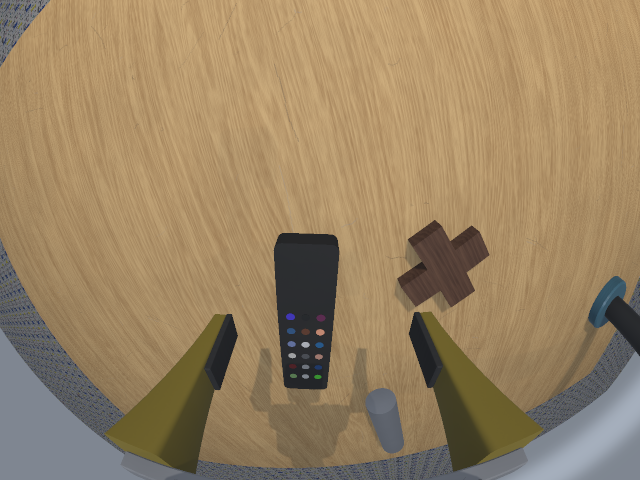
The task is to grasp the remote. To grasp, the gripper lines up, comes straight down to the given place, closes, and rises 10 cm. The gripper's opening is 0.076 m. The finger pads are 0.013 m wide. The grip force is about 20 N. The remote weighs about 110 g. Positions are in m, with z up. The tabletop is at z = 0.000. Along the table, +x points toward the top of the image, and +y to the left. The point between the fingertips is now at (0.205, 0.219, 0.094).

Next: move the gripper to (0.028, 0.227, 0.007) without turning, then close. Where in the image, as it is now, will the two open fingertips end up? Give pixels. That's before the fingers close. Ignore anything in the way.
(279, 385) and (348, 385)

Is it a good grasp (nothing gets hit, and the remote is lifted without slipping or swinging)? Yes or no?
No
